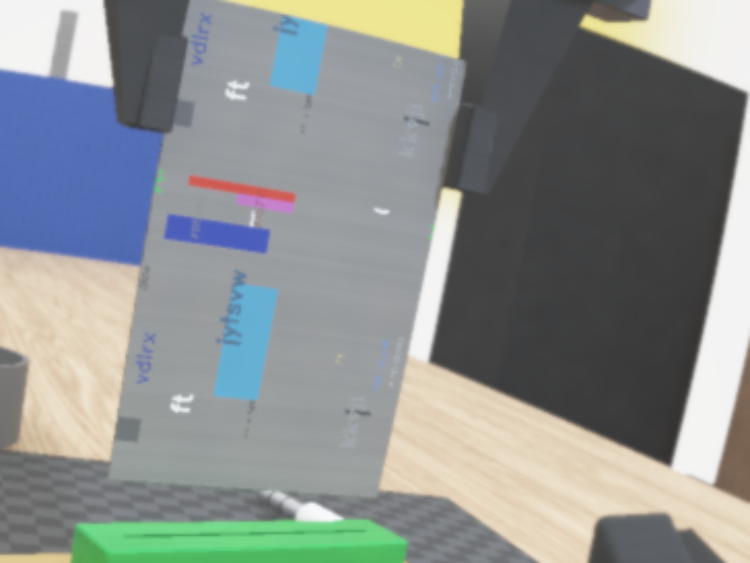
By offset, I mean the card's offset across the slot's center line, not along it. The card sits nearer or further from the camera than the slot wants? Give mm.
Further, 3.1 mm.
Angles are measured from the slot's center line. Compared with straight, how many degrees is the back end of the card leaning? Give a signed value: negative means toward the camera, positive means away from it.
-3°
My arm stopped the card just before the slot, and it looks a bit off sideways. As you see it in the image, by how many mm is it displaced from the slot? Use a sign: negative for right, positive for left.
+2.5 mm
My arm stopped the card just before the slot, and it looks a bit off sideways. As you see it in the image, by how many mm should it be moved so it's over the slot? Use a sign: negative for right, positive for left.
-2.5 mm
